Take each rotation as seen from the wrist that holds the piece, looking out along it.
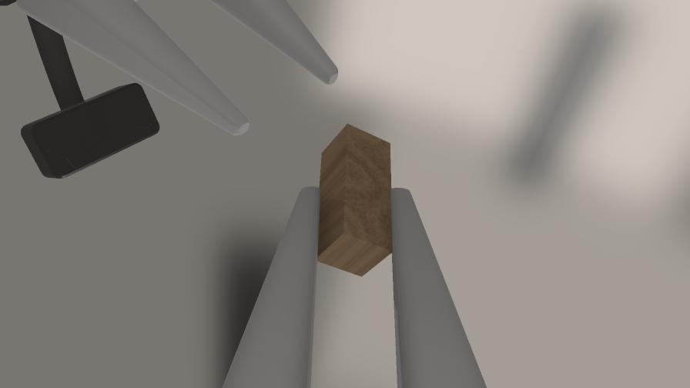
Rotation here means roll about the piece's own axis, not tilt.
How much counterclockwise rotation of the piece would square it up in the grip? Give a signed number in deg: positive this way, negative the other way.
31
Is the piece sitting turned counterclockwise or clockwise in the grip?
clockwise
